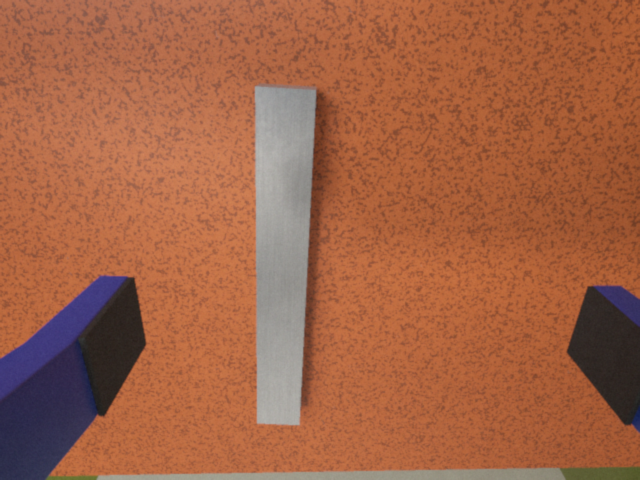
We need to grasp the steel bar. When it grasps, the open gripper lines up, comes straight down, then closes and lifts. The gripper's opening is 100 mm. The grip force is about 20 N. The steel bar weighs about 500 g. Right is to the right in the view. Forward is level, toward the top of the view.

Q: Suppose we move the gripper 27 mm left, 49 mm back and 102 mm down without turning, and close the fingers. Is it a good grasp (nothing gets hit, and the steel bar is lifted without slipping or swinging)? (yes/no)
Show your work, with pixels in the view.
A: Open fingertips: (182, 277) and (384, 281)
Their height above the table: 10 mm
Way in: clear.
The fingers overlap it by 5 mm from their tips.
Width at the pads: 24 mm
Once gripped, the pads press on it head-on.
Weight: about 500 g
Center of mass: (282, 279), 1 mm horizontally from the middle of where it's gripped
The pads can hold that.
Answer: yes
